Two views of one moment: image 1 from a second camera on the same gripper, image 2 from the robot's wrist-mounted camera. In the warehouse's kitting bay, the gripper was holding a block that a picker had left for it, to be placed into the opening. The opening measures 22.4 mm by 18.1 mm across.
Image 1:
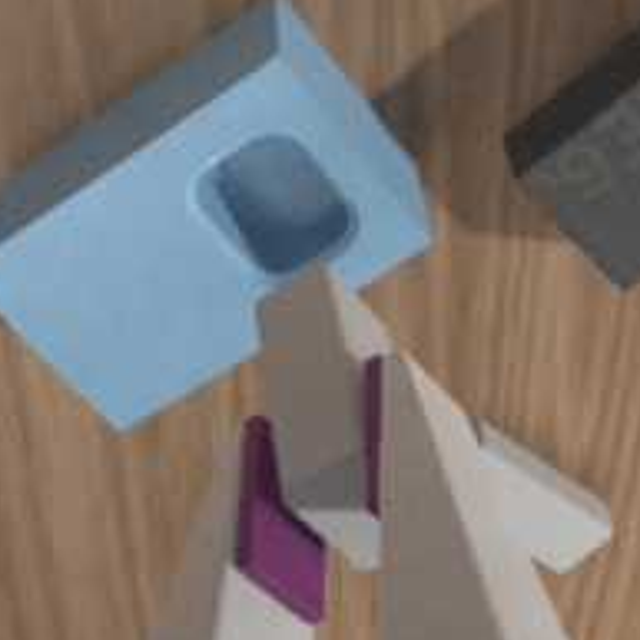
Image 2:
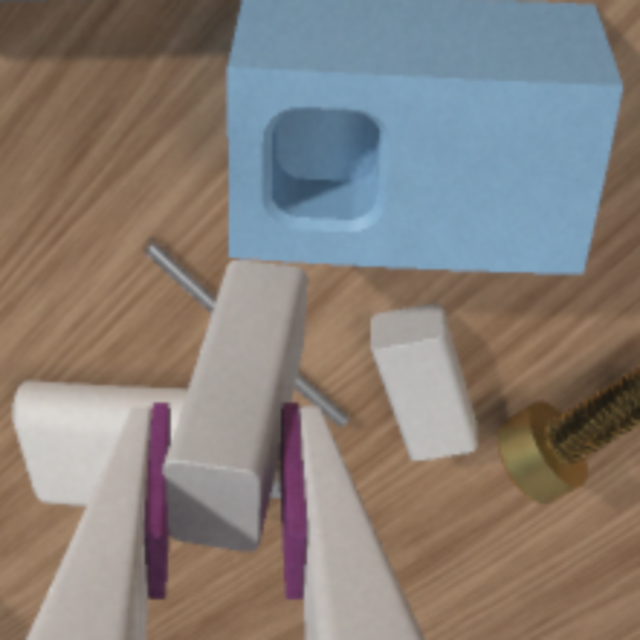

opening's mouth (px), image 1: (272, 211)
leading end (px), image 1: (321, 320)
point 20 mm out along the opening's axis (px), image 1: (272, 281)
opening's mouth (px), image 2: (325, 171)
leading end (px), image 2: (266, 304)
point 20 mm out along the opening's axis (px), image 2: (319, 248)
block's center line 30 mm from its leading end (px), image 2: (225, 459)
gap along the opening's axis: 35 mm
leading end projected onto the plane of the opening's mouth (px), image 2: (284, 164)
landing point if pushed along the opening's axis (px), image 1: (313, 193)

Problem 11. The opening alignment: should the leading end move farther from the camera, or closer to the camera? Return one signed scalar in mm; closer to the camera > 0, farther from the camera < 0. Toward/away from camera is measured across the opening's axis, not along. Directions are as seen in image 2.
-1

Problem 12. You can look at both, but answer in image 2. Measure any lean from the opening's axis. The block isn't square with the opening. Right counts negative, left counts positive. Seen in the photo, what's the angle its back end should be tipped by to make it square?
-5°

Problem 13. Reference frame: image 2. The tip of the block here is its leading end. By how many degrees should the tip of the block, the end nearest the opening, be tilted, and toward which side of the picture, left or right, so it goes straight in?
5° to the left

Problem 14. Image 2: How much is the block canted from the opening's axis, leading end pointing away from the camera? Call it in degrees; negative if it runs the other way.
2

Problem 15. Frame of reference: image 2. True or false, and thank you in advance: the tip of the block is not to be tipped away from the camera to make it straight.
True

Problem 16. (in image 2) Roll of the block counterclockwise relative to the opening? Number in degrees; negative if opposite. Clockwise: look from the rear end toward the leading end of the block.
0
